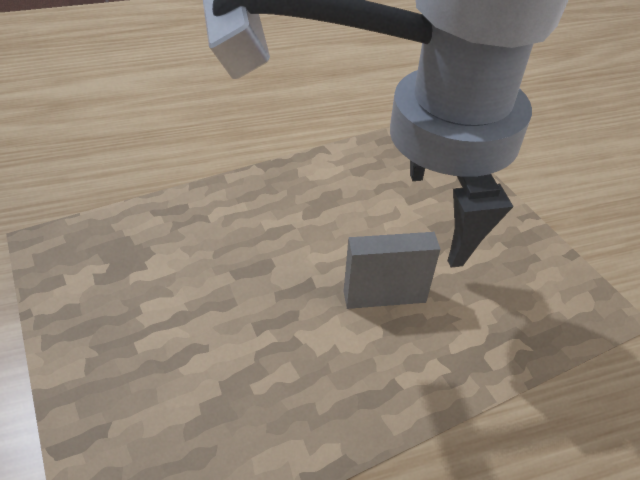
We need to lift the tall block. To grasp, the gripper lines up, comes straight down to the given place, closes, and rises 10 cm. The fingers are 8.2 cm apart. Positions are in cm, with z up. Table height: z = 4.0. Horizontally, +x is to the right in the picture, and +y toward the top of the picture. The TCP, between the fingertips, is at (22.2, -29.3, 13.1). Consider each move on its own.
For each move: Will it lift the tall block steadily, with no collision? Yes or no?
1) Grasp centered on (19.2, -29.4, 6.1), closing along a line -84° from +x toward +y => Yes
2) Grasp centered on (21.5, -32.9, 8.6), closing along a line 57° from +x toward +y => No
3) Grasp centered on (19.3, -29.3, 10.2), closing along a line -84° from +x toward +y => Yes
